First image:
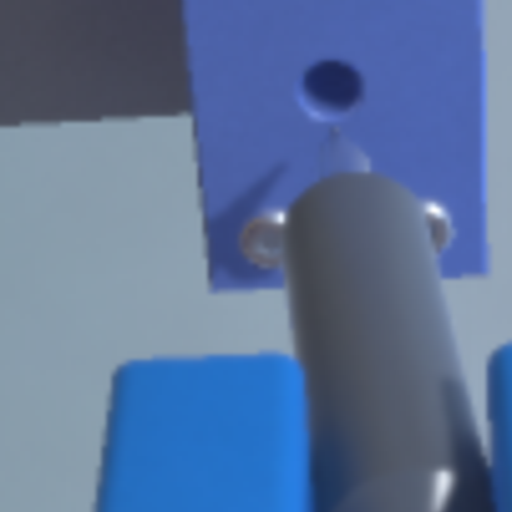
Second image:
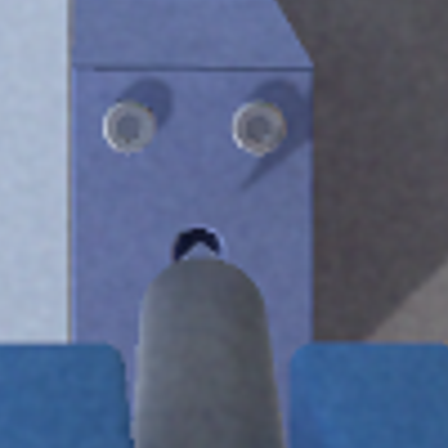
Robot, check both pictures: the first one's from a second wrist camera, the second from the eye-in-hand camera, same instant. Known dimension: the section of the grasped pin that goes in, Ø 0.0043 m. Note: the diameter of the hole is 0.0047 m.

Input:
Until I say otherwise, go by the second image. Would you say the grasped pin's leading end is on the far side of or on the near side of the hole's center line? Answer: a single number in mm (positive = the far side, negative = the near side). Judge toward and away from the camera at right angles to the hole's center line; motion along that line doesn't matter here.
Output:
-2
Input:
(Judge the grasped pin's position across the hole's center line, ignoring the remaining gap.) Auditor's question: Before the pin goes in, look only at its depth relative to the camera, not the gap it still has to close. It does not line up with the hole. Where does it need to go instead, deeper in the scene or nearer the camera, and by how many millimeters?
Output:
Deeper in the scene, 2 mm
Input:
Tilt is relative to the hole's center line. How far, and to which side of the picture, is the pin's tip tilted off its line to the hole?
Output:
3° to the right
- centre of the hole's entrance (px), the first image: [330, 90]
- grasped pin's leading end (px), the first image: [333, 130]
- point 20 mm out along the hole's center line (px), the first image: [338, 217]
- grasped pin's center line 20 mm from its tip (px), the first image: [357, 258]
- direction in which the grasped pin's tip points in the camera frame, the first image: [-0.09, -0.60, 0.80]
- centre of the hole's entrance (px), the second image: [198, 253]
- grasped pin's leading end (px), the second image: [200, 245]
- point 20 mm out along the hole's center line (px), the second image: [215, 340]
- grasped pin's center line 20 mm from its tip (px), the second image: [204, 335]
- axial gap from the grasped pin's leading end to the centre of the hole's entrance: 3 mm
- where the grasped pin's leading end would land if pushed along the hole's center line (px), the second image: [198, 234]
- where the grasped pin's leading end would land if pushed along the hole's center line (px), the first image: [332, 112]
